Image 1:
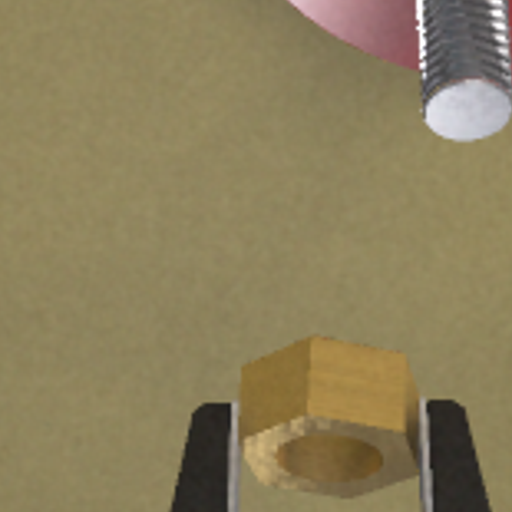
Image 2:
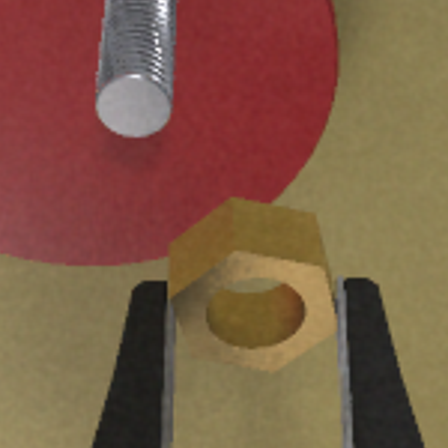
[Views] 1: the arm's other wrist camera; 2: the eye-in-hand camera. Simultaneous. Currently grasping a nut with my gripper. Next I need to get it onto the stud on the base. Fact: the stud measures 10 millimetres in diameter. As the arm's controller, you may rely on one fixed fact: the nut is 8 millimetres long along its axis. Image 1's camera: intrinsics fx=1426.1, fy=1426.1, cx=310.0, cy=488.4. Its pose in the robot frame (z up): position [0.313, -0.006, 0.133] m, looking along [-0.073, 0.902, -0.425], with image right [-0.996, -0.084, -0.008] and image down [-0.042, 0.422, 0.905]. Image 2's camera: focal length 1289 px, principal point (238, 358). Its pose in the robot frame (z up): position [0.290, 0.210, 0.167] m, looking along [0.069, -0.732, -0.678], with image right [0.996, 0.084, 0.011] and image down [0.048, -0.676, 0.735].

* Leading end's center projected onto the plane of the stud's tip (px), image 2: (246, 88)
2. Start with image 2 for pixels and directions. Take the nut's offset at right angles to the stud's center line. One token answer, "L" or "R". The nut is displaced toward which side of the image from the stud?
R
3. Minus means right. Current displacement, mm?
-14.1 mm
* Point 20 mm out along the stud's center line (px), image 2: (126, 212)
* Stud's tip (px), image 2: (133, 107)
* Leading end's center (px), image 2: (250, 258)
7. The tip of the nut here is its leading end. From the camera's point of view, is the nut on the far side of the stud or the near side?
The near side
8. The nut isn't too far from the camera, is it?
No, it isn't.
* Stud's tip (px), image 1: (468, 112)
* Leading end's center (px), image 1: (333, 381)
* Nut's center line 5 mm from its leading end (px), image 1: (330, 426)
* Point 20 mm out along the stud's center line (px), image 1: (476, 272)
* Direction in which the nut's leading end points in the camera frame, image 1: [0.05, -0.91, 0.42]
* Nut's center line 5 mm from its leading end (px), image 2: (253, 290)
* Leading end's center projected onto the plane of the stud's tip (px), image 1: (333, 129)
